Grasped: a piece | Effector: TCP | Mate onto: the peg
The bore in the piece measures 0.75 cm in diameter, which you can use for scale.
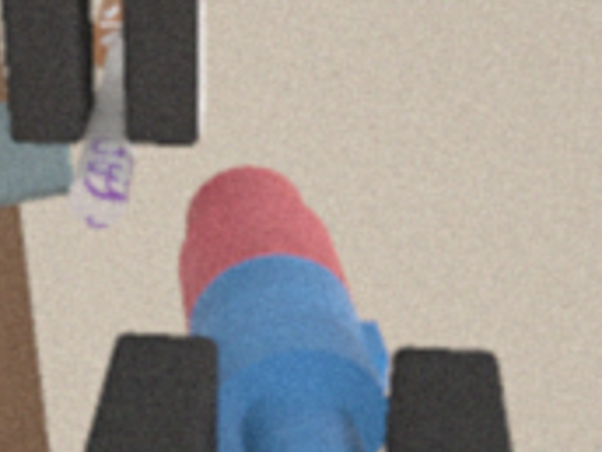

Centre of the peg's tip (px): [97, 201]
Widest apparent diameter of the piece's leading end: 121 px
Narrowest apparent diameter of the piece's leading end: 106 px
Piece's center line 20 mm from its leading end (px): [267, 307]
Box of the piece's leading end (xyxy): [185, 164, 305, 271]
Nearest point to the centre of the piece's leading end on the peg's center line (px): [93, 217]
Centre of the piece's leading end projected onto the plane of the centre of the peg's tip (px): [245, 203]
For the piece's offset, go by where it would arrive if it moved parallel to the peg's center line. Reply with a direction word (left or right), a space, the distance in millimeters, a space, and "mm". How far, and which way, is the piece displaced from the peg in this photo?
right 18.2 mm
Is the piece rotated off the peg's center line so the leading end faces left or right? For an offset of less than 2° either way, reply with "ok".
Left
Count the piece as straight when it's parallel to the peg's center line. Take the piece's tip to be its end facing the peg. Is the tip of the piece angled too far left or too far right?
Too far left
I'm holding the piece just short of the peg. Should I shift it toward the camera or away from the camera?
I should shift it away from the camera.
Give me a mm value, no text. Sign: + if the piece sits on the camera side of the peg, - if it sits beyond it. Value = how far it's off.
2.5
